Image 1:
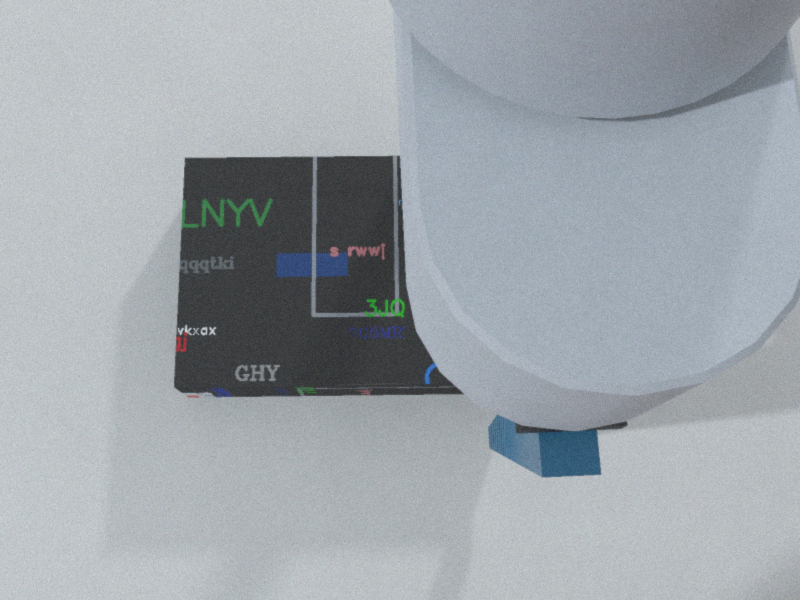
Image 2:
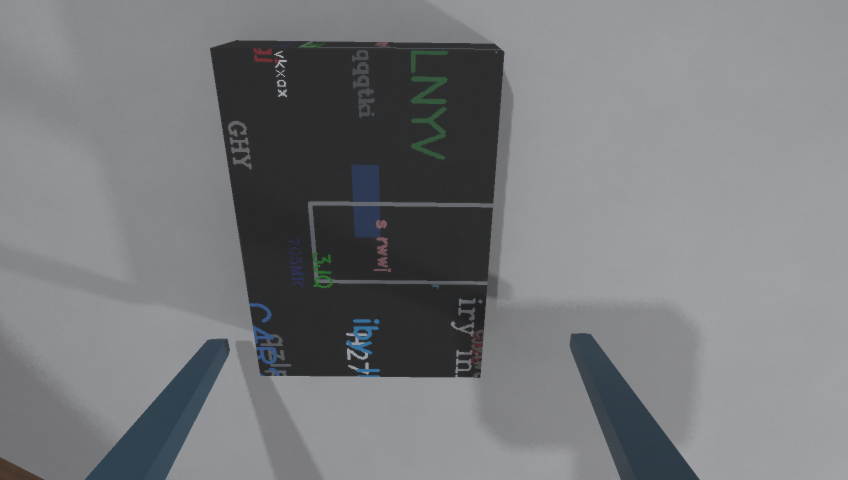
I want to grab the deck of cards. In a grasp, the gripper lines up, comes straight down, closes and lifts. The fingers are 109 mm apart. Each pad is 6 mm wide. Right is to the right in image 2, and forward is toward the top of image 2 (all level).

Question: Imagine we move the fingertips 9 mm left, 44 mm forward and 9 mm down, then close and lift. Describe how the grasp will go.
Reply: It's held firmly, and lifts cleanly.

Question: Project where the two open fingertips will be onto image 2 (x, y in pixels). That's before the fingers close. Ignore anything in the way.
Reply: (183, 207) and (549, 200)
